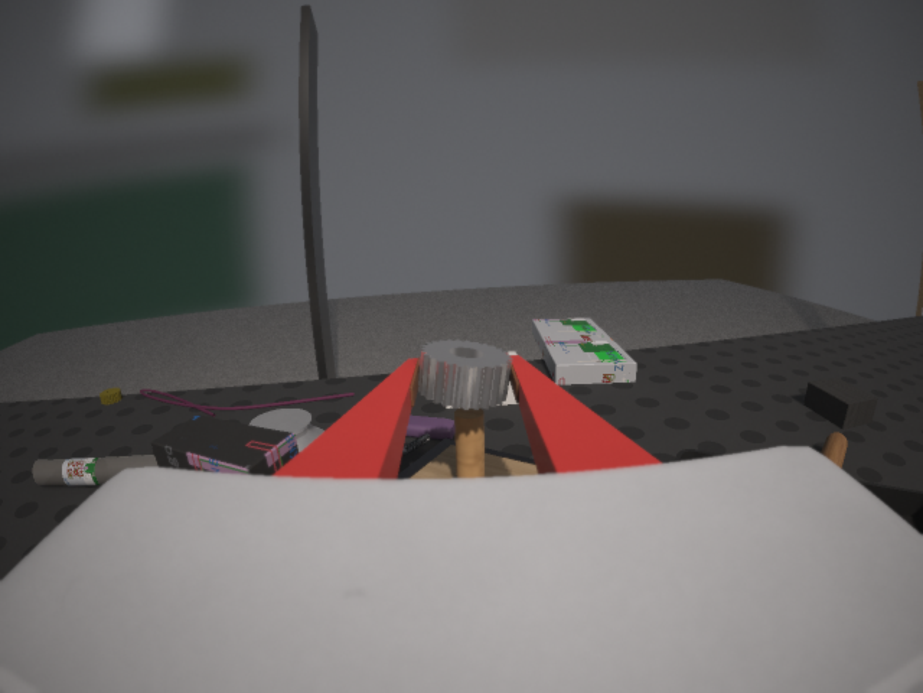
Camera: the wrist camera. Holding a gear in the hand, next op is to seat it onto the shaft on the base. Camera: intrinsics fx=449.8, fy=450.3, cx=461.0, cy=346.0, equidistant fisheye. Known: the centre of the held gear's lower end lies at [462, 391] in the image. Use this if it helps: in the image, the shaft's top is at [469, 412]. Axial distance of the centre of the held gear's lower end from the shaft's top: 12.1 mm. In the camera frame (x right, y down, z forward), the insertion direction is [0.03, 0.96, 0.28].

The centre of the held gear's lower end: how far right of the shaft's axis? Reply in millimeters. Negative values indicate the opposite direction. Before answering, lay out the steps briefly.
Leading end at [462, 391], shaft at [469, 412]
Gap along the axis ≈ 12.1 mm
Pushed straight on, it lands at [463, 421]
Its miss has a component of 6.3 px left
Scale that way ≈ 2.6 px/mm
Offset = 6.3 / 2.6 = 2.4 mm
Final answer: -2.4
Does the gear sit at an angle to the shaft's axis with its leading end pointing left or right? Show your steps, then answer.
Leading end at [462, 391]
10 mm back along its center line: [465, 365]
If it were straight, that would be at [461, 365]
The difference has a component of 4.0 px right
At about 2.78 px/mm, that's 4.0 / 2.78 = 1.4 mm
Its back end leans asin(1.4 / 10) = 8° that way, so its leading end points left
Final answer: left
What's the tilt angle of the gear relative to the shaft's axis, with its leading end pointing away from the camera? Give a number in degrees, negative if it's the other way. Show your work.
If it were straight, the gear would be seen about 68° from end-on
It's seen about 69° from end-on
Its back end leans 69 - 68 = 1° away from the camera, so its leading end points towards the camera
Final answer: -1
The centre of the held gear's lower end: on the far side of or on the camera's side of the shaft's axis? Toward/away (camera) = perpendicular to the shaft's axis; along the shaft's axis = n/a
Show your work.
Leading end at [462, 391], shaft at [469, 412]
Gap along the axis ≈ 12.1 mm
Pushed straight on, it lands at [463, 421]
Its miss has a component of 8.6 px towards the camera
Scale that way ≈ 1.1 px/mm
Offset = 8.6 / 1.1 = 7.8 mm
Final answer: camera's side
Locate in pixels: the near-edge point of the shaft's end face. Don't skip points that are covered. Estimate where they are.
[469, 418]
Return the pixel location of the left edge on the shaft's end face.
[454, 412]
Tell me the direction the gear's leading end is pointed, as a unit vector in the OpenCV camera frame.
[-0.11, 0.96, 0.27]
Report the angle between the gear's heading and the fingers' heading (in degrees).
90
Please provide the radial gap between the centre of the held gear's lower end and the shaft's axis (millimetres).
8.1
